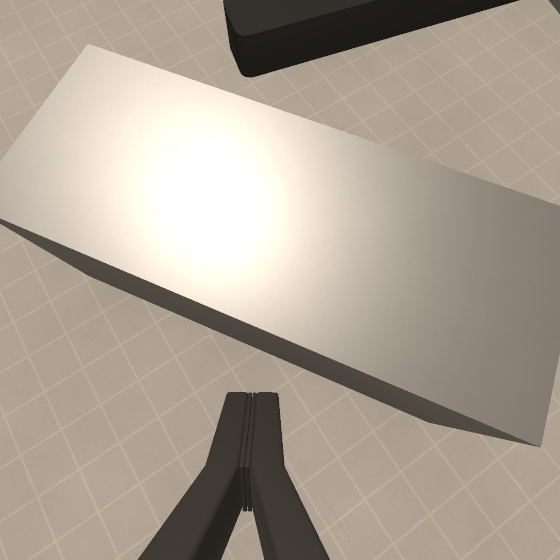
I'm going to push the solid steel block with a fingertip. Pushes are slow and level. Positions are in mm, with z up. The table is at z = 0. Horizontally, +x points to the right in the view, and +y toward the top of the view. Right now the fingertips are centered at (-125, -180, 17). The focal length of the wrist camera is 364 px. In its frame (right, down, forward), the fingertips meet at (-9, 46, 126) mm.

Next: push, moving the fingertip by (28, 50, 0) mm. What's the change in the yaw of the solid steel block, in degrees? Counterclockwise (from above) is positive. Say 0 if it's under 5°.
27

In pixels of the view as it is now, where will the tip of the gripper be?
(329, 276)

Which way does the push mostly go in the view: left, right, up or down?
up

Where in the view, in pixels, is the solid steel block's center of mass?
(276, 253)

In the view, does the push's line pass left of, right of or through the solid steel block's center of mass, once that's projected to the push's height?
Right of it
